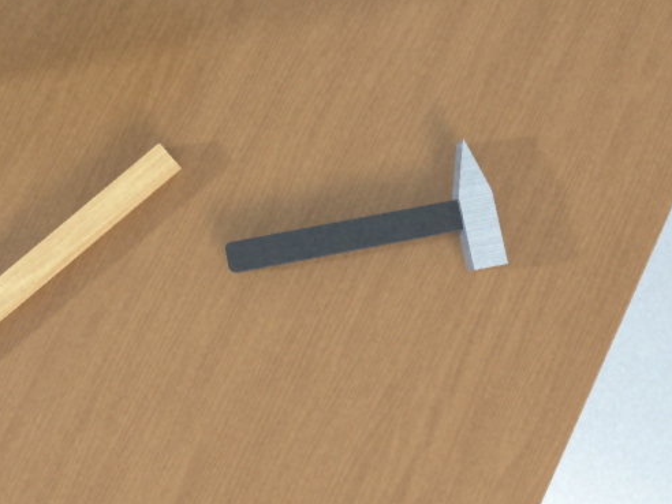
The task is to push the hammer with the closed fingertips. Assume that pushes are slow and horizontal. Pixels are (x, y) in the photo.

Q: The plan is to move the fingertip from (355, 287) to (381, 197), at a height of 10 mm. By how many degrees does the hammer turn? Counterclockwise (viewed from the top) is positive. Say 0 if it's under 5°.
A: -37
